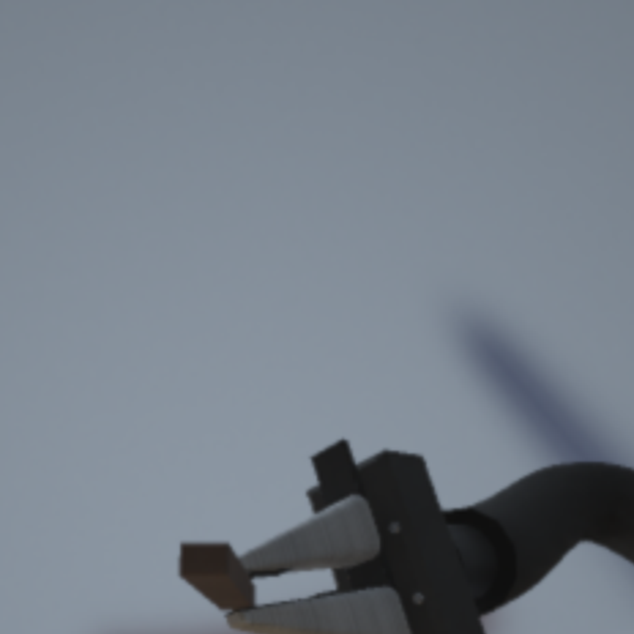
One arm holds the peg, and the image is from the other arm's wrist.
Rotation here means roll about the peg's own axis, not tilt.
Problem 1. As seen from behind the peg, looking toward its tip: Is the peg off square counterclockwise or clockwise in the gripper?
counterclockwise
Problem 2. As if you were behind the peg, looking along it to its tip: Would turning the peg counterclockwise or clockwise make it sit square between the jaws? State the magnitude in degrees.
17 degrees clockwise
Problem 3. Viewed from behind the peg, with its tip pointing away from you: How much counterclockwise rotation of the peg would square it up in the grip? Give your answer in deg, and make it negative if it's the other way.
-17
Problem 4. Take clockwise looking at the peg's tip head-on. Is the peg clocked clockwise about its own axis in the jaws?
yes
